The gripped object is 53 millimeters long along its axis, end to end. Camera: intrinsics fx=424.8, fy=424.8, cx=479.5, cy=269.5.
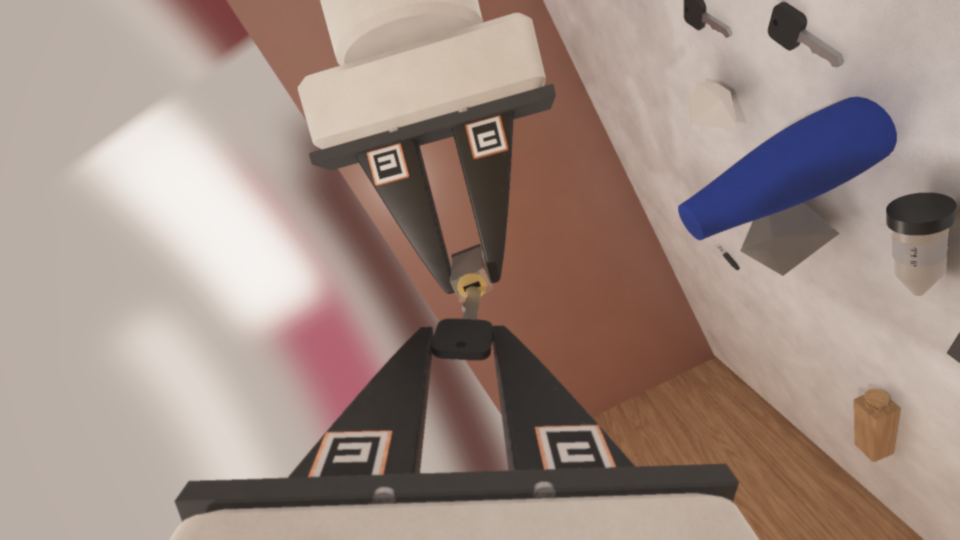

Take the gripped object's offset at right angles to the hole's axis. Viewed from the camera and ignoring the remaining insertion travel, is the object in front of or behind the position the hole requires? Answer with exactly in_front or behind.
behind

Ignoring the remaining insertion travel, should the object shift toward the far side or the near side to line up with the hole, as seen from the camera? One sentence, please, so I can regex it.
It should shift toward the near side.

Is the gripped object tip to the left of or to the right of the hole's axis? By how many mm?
right, 0.4 mm

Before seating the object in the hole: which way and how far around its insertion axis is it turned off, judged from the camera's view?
clockwise 22°

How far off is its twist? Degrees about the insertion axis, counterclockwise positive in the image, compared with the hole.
-22

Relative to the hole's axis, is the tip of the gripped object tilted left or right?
right

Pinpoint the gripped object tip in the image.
(473, 289)

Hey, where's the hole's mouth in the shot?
(471, 286)

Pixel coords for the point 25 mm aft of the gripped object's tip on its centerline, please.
(467, 316)

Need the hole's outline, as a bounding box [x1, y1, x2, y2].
[462, 280, 481, 292]

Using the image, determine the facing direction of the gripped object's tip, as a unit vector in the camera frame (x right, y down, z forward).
[0.08, -0.43, 0.90]

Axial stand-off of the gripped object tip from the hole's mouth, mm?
0.4 mm

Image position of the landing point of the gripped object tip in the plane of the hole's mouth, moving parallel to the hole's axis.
(473, 288)

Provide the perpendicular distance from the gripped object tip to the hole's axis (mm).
1.3 mm
